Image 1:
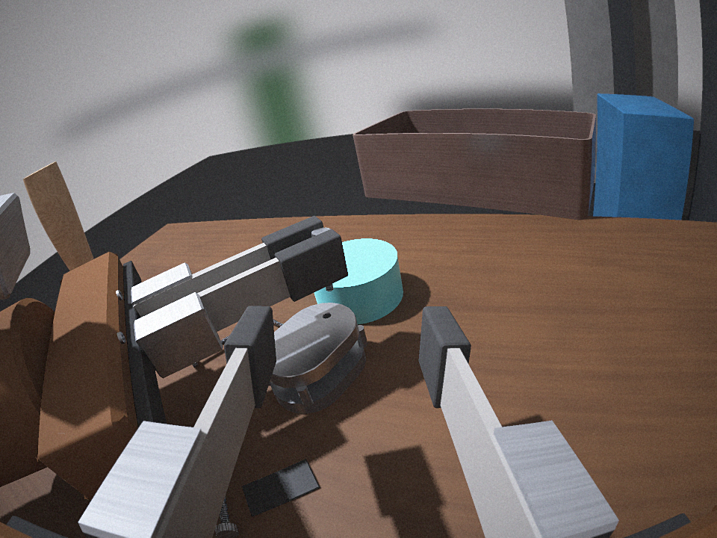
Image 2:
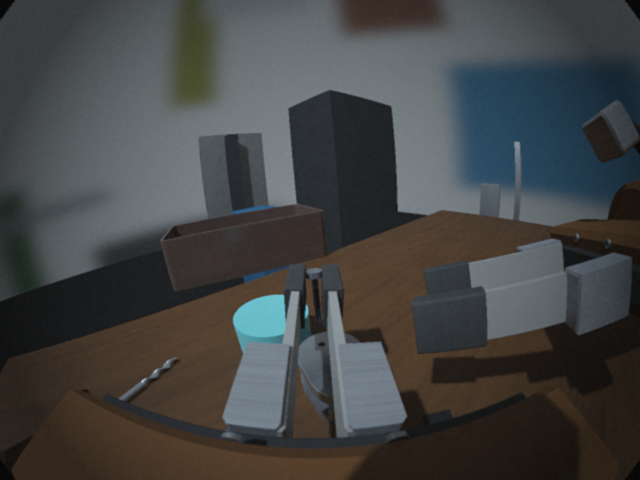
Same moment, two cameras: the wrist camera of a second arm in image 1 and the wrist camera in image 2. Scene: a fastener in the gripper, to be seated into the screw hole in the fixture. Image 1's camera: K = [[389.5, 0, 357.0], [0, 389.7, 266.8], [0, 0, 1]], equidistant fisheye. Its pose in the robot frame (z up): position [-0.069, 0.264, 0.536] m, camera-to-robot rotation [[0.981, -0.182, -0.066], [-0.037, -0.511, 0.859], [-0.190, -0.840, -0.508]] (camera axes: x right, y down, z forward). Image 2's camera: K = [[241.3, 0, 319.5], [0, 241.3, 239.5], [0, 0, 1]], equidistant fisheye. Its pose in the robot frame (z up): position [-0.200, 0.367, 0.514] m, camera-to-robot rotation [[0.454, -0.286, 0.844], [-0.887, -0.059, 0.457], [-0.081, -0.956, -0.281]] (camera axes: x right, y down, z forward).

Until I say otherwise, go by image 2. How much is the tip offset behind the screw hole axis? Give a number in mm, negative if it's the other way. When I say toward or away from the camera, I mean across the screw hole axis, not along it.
+5.7
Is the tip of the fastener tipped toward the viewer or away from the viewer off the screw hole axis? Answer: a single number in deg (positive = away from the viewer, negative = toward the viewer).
-7
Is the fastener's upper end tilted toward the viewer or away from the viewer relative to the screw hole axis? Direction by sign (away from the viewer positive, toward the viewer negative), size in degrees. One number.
+7
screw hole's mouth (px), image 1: (326, 315)
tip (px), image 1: (329, 289)
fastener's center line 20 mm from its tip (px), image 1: (324, 254)
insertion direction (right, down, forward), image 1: [0.19, 0.84, 0.51]
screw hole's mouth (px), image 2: (321, 343)
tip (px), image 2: (318, 321)
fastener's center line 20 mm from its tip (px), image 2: (315, 290)
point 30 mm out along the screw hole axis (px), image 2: (317, 302)
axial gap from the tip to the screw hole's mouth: 13.4 mm
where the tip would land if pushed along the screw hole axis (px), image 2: (320, 338)
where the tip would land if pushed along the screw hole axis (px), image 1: (335, 310)
